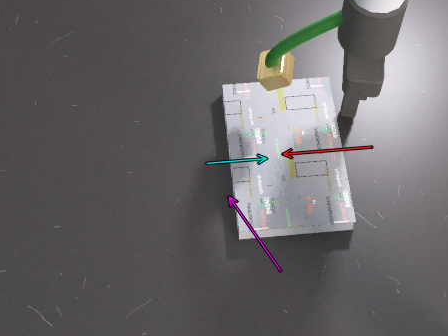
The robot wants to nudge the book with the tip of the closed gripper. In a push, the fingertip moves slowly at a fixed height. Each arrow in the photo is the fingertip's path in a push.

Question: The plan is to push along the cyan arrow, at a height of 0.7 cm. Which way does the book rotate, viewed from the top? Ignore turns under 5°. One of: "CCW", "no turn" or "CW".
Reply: no turn
